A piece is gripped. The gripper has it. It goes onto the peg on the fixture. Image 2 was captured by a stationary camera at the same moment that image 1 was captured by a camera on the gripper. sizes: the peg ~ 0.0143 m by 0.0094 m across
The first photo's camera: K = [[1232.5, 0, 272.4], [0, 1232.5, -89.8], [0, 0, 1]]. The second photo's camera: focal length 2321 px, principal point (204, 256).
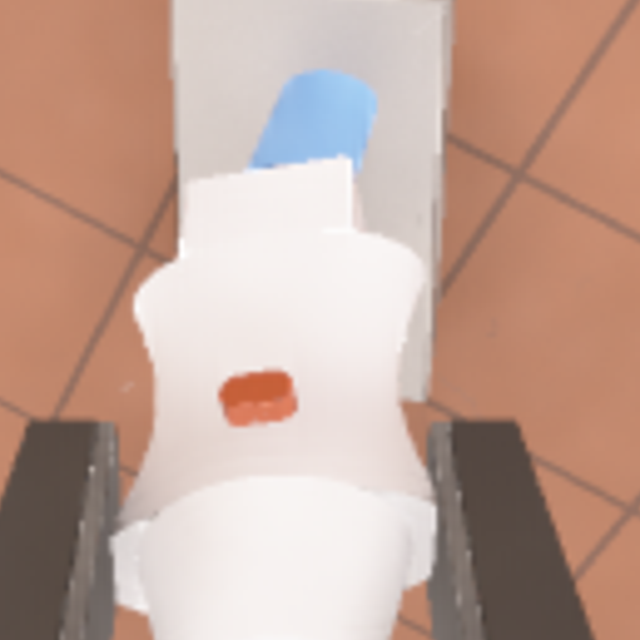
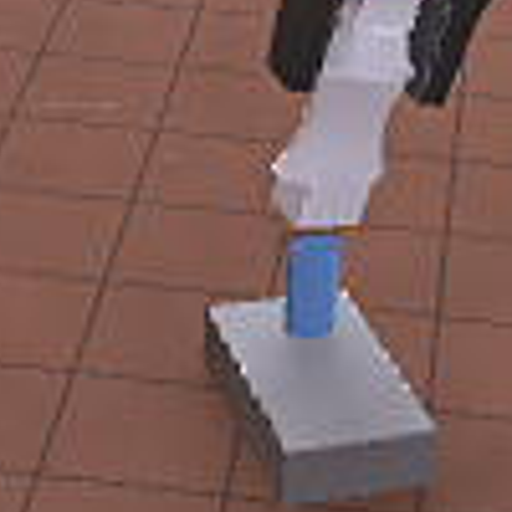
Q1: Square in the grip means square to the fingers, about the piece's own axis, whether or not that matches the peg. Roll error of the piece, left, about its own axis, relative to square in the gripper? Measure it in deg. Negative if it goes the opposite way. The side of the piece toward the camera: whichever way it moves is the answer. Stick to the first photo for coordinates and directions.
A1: 12
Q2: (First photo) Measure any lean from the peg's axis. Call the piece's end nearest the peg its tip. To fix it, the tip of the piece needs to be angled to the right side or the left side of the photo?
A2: It needs to be angled to the right side.
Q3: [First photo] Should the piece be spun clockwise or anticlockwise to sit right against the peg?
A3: clockwise
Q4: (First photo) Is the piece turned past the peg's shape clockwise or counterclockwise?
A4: counterclockwise
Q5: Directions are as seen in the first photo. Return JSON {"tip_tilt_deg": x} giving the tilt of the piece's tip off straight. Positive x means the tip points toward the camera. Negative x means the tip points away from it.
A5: {"tip_tilt_deg": 2}
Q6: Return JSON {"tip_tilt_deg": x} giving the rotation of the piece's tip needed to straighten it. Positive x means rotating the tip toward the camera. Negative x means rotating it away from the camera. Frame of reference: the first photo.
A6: {"tip_tilt_deg": -2}
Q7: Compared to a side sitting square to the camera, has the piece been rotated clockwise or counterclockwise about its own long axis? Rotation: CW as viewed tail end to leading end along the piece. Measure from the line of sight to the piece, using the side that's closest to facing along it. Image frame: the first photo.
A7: counterclockwise
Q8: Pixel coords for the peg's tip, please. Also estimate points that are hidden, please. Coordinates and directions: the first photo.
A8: (294, 195)
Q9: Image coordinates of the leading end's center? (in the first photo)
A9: (279, 217)
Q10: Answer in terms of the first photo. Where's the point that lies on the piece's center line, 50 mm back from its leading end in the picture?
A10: (272, 606)
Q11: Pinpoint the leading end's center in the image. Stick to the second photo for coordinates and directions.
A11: (314, 211)
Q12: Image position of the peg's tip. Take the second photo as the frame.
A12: (315, 244)
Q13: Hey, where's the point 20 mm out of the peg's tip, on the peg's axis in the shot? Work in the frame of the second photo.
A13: (320, 177)
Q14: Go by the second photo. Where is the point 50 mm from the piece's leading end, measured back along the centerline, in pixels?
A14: (369, 45)
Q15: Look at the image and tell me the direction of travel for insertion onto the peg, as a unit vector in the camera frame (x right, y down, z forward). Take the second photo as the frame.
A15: [-0.04, 0.86, 0.51]
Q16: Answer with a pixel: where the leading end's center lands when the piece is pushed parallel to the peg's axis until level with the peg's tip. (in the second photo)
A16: (312, 240)
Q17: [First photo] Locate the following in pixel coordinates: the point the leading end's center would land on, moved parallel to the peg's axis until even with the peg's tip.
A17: (293, 178)
